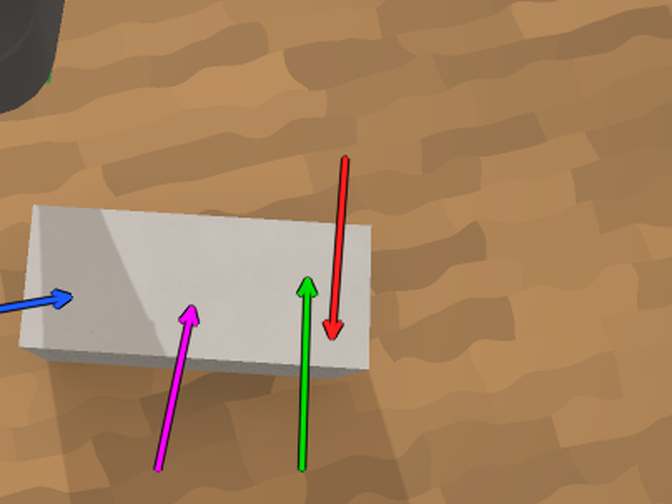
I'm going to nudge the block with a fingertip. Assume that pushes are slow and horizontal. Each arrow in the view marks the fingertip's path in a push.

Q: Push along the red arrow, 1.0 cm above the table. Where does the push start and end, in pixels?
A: From (345, 158) to (332, 336)

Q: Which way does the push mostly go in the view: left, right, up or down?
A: down

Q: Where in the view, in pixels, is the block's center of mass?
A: (194, 299)

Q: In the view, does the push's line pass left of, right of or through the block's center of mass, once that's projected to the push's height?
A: Right of it

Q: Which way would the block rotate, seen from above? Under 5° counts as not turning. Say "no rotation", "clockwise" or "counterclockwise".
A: clockwise
